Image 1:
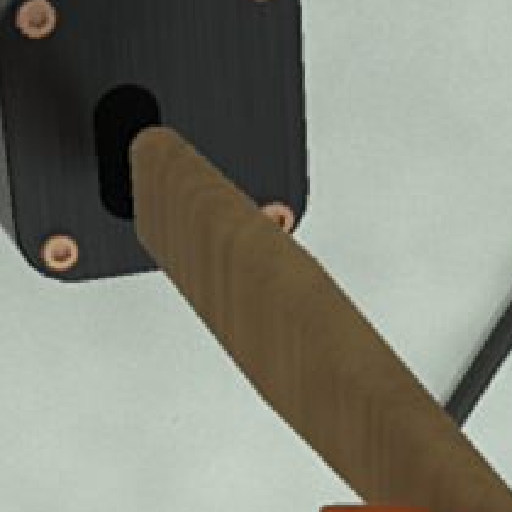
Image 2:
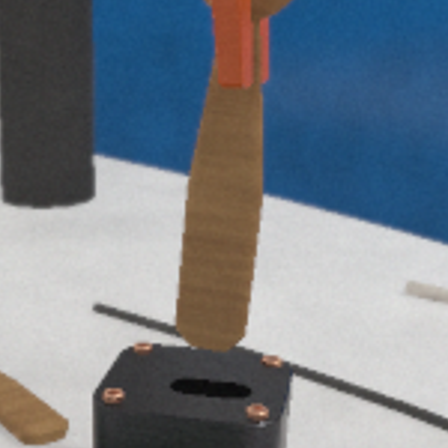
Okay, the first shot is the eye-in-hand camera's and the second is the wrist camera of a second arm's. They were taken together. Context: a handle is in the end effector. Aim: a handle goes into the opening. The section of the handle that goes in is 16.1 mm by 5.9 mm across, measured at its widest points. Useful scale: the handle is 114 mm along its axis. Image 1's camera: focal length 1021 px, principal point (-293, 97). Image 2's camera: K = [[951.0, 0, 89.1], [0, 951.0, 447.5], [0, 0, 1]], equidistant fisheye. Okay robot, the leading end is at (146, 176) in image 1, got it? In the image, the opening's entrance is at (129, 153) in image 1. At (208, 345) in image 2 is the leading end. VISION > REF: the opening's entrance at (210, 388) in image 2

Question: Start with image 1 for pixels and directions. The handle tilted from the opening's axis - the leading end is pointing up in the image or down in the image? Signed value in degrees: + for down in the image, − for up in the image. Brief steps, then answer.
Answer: Leading end at (146, 176)
50 mm back along its center line: (375, 425)
If it were straight, that would be at (407, 377)
The difference has a component of 50.6 px down in the image
At about 12.15 px/mm, that's 50.6 / 12.15 = 4.2 mm
Its rear end leans asin(4.2 / 50) = 5° that way, so its leading end points up in the image
Answer: -5
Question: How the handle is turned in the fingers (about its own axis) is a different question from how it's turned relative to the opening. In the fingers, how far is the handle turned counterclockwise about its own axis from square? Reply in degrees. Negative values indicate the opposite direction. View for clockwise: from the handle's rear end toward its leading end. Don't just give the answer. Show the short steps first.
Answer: Across its leading end, its midline runs from (132, 178) to (161, 174)
Square in the fingers, that would run from (132, 176) to (161, 176)
So it's rolled about 11° counterclockwise
Answer: 11
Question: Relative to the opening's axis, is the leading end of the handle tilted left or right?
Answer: Right
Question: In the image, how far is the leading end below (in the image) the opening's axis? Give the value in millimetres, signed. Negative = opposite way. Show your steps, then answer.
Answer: Leading end at (146, 176), opening at (129, 153)
Gap along the axis ≈ 11.4 mm
Pushed straight in, it lands at (113, 150)
Its miss has a component of 2.4 px up in the image
Scale that way ≈ 7.23 px/mm
Offset = 2.4 / 7.23 = 0.3 mm
Answer: -0.3
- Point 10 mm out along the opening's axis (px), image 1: (159, 175)
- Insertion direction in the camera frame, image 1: [0.03, -0.23, 0.97]
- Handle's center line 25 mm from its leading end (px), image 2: (219, 240)
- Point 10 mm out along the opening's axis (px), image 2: (212, 348)
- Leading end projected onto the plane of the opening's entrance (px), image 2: (206, 391)
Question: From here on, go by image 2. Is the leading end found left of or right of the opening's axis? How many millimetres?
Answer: 1.0 mm left
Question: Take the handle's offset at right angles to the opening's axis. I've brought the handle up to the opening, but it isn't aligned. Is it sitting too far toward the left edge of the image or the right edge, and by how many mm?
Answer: The left edge, 1.0 mm
